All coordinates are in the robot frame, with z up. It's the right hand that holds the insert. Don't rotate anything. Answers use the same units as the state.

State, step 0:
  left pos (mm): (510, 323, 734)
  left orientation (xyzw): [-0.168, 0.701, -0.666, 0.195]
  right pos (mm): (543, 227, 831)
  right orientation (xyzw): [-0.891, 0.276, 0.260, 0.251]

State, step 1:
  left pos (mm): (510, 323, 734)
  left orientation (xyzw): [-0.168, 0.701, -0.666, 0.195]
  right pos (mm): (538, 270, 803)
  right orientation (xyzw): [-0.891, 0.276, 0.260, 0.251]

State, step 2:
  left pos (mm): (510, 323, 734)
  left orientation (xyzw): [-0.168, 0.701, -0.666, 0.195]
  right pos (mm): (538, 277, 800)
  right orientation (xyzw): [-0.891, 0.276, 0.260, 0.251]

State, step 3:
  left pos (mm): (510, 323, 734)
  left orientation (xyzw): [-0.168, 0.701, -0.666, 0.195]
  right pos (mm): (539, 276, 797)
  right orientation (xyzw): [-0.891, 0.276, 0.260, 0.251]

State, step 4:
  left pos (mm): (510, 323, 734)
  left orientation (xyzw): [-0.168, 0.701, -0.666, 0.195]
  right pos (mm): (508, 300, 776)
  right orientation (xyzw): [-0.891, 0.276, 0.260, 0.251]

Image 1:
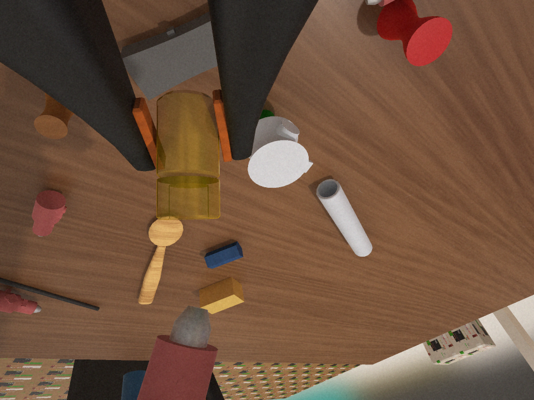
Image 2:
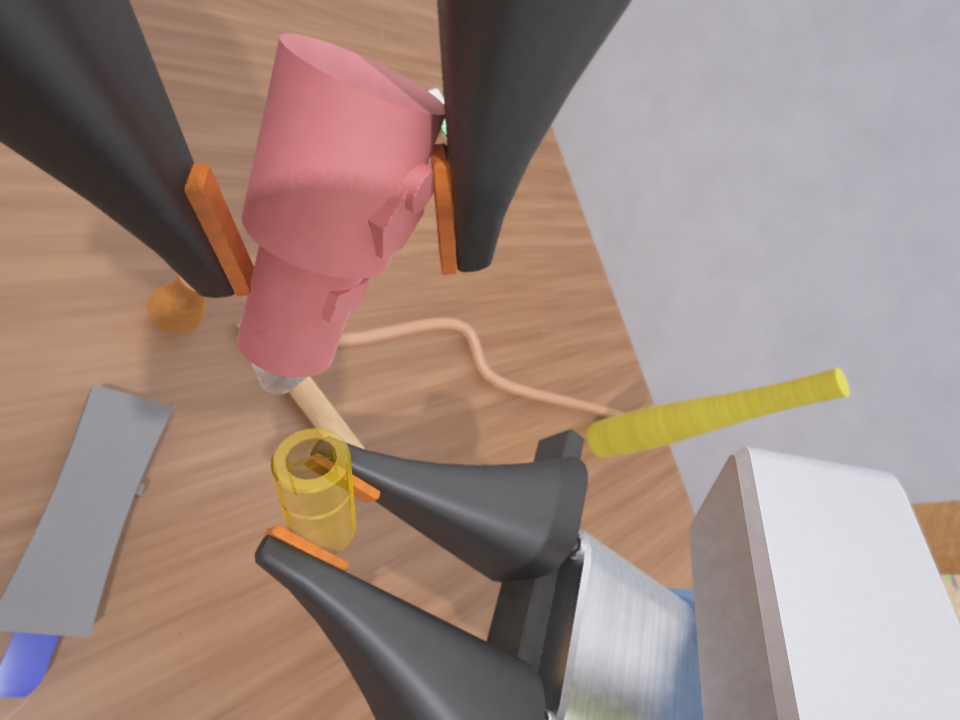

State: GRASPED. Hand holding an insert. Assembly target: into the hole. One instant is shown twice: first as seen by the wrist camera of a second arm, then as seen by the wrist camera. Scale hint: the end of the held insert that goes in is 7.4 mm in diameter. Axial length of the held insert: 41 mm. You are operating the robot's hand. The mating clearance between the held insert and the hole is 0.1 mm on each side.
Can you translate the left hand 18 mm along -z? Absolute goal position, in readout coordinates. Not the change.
(510, 323, 716)
